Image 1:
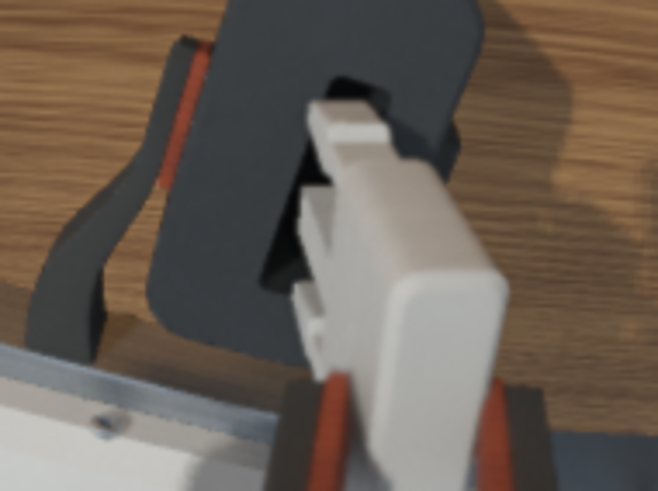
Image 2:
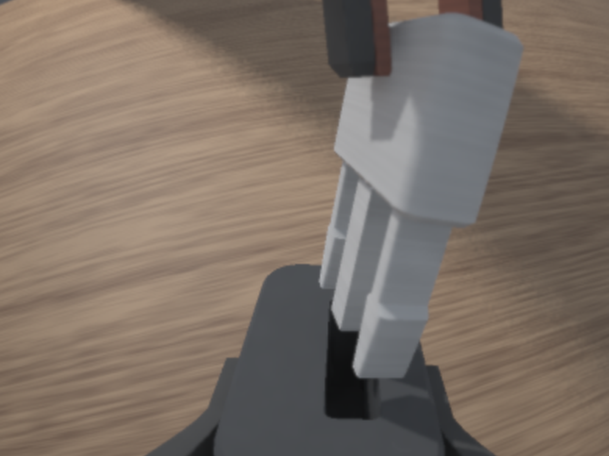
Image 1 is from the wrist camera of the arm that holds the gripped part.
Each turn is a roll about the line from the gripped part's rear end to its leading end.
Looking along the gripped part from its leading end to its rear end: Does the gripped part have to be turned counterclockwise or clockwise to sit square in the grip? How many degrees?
6° clockwise
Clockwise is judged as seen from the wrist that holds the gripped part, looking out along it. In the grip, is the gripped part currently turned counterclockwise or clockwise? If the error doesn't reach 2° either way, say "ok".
Clockwise
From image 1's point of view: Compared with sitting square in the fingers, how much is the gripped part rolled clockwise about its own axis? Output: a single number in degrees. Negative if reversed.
6
